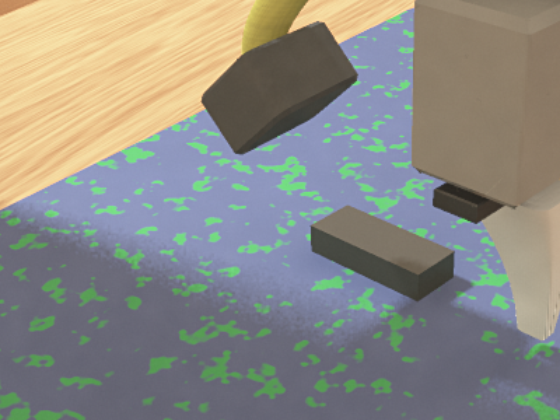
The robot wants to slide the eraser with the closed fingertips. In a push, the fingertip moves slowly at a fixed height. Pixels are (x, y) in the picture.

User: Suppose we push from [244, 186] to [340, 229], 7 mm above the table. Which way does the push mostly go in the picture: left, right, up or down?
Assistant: right

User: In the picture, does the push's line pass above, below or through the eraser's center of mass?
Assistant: Through it

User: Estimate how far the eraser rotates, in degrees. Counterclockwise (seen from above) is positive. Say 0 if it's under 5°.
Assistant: 0
